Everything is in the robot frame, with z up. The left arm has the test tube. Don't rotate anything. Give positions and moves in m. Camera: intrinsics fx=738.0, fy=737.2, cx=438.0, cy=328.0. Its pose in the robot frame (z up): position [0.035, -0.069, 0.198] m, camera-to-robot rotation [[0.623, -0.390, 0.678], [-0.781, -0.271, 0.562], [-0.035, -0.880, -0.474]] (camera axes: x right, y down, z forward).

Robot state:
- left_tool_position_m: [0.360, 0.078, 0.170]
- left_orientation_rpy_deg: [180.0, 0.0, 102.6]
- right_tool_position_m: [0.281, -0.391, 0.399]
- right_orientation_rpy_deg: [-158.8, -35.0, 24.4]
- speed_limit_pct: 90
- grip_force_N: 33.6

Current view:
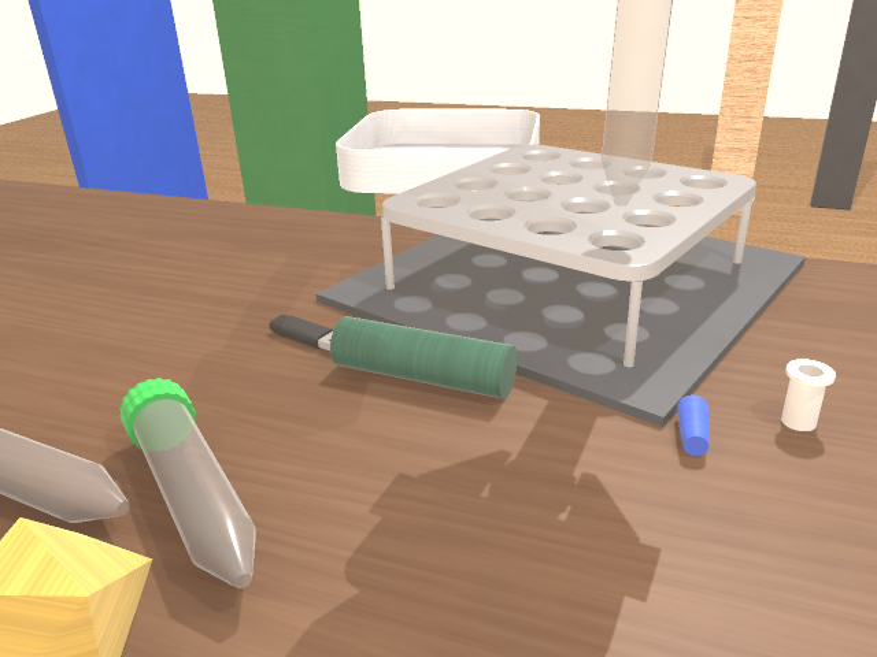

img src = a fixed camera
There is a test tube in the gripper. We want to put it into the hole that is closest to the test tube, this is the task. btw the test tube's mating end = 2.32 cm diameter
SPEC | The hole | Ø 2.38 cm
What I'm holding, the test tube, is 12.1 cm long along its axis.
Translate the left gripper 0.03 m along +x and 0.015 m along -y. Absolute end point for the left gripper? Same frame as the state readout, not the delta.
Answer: [0.390, 0.063, 0.170]
